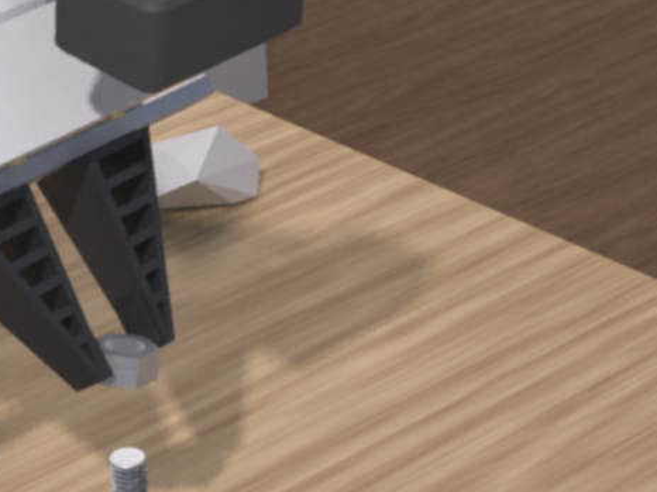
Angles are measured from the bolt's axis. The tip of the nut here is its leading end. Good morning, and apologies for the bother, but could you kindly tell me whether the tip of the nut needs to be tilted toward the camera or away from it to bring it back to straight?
Away

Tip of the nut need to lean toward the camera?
No

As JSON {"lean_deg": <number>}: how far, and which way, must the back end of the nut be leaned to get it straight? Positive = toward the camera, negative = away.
{"lean_deg": 7.9}

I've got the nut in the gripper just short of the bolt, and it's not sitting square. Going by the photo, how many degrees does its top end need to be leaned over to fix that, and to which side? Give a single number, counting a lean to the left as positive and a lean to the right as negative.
7.9°
